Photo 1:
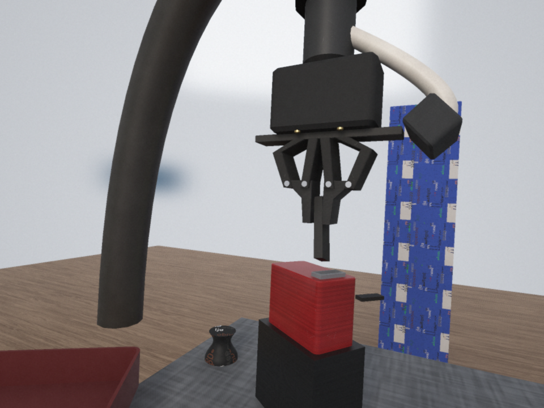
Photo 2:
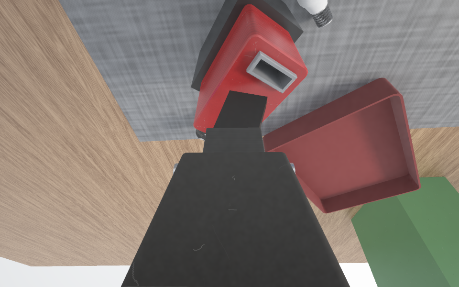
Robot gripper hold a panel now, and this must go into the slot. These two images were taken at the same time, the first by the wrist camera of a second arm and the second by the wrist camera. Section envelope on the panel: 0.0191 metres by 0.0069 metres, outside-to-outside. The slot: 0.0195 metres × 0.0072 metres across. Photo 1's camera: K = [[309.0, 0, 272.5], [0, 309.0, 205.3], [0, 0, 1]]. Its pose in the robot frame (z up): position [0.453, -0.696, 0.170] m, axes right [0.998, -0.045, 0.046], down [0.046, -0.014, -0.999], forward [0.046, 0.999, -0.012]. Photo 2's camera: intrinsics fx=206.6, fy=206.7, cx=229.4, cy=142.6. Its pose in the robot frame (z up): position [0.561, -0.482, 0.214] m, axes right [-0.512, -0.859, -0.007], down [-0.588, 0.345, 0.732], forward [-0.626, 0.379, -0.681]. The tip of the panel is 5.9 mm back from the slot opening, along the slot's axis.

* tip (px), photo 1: (321, 259)
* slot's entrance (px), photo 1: (328, 271)
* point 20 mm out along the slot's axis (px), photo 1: (329, 244)
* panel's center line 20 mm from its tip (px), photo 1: (321, 234)
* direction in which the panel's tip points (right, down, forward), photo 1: [-0.05, 0.95, -0.30]
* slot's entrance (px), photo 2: (272, 75)
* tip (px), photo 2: (248, 98)
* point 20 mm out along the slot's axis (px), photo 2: (278, 99)
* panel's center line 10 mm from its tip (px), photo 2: (243, 112)
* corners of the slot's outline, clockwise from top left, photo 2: (261, 58), (292, 78), (282, 89), (251, 71)
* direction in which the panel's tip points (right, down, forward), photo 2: [0.29, -0.79, 0.54]
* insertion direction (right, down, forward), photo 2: [0.01, -0.73, 0.68]
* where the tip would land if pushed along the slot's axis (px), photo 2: (247, 91)
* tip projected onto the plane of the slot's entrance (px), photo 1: (321, 267)
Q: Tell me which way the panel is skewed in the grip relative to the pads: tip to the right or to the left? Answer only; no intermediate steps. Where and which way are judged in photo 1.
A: right
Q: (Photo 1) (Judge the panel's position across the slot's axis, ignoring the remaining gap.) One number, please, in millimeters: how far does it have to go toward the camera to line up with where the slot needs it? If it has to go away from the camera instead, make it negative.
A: +14.0 mm
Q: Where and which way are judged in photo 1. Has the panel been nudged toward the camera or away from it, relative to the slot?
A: Away from it
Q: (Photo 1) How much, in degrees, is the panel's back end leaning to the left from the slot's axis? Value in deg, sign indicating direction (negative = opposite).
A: 3
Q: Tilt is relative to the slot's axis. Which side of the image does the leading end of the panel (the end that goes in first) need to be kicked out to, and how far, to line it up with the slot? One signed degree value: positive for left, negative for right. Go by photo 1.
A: 3°
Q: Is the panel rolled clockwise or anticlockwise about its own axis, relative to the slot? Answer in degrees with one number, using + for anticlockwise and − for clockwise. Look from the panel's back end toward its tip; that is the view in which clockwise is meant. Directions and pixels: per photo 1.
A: 32
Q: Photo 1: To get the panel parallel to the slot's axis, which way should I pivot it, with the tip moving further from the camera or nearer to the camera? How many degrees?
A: further, 18°
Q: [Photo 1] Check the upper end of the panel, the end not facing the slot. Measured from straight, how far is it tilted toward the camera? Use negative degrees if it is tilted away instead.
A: -18°
